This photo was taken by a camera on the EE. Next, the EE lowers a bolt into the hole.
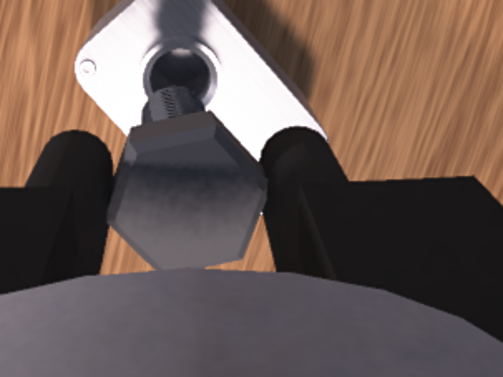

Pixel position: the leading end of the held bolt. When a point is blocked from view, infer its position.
(173, 117)
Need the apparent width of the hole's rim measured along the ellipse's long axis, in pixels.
62 px
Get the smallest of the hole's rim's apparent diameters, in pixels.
59 px
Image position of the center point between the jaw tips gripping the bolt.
(186, 177)
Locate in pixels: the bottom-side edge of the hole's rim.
(180, 110)
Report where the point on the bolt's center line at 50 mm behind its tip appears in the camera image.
(186, 194)
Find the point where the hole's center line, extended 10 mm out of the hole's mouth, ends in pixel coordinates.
(180, 90)
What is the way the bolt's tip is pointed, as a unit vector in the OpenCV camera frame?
[-0.05, -0.21, 0.98]
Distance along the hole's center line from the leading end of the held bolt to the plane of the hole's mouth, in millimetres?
Can't tell exactly when looking along the axis: about 20 to 42 mm. A look from the side would help.
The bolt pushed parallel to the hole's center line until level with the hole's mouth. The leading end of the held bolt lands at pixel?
(174, 81)
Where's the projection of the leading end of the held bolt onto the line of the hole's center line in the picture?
(180, 117)
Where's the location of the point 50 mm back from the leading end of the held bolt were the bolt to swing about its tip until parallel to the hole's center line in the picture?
(171, 202)
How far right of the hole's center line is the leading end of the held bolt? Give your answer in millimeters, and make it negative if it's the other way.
-1.5
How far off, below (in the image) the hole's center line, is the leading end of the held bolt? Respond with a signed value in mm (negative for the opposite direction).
0.1
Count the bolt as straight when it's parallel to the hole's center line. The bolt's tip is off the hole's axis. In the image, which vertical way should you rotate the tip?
Up
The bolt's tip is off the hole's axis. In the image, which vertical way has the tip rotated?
Down
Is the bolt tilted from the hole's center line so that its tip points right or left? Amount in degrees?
left, 3°
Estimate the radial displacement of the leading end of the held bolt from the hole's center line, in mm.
1.5 mm
